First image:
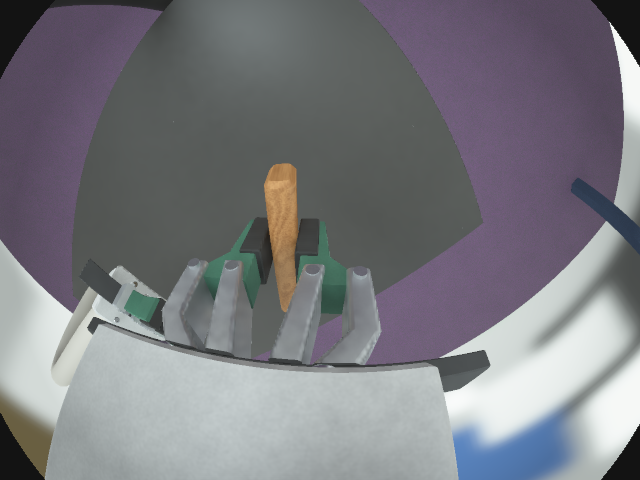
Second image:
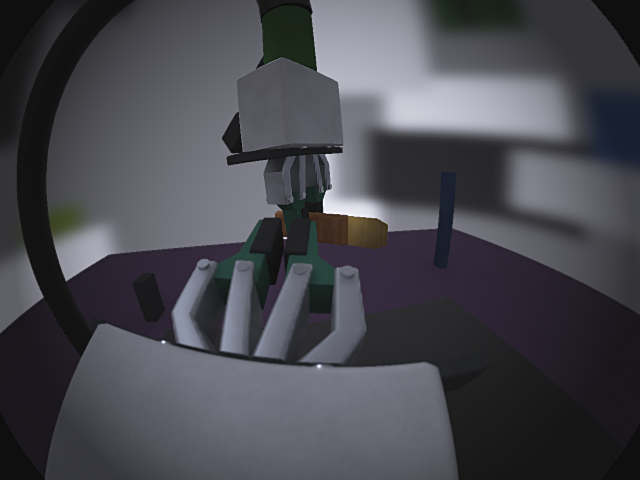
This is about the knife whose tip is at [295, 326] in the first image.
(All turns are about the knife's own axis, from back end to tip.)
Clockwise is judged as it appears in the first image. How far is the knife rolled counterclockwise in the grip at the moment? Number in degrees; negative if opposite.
6

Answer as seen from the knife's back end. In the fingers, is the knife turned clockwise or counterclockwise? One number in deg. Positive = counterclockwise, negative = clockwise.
6

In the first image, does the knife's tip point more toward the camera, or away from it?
away

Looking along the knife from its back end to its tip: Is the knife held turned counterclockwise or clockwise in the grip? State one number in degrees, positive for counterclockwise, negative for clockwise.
6

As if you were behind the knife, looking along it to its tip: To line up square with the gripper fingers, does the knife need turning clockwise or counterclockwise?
clockwise
